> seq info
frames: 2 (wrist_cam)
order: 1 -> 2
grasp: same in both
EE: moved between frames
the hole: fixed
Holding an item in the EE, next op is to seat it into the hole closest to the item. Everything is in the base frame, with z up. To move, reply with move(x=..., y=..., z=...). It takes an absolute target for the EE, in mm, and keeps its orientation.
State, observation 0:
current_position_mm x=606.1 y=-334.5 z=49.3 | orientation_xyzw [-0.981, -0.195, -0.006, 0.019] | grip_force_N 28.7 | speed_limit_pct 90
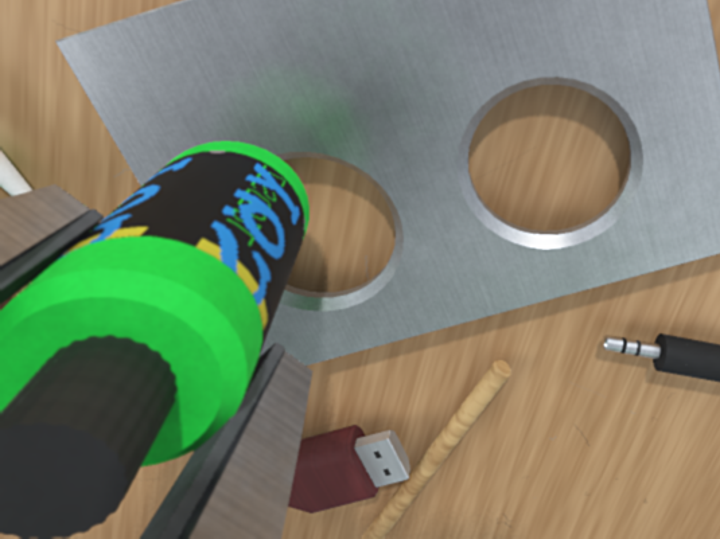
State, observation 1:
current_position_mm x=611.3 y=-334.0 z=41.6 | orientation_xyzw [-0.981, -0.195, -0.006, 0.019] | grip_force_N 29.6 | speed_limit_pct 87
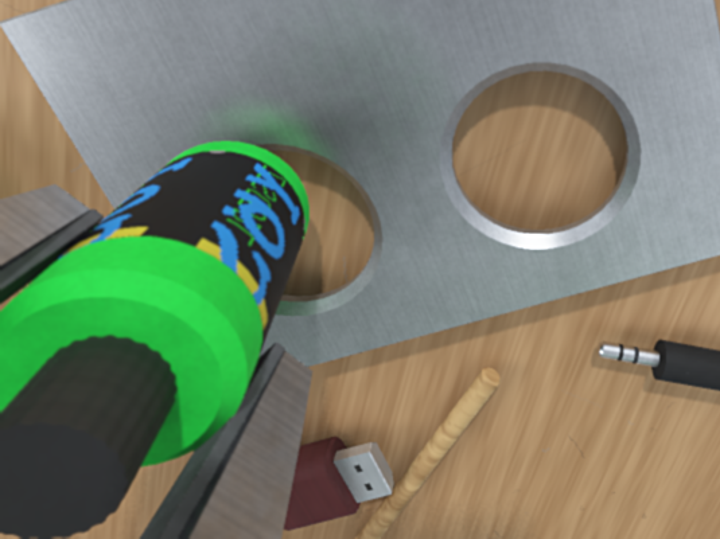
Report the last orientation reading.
[-0.981, -0.195, -0.006, 0.019]
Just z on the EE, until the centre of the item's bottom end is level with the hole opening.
move(x=611.3, y=-334.0, z=38.5)
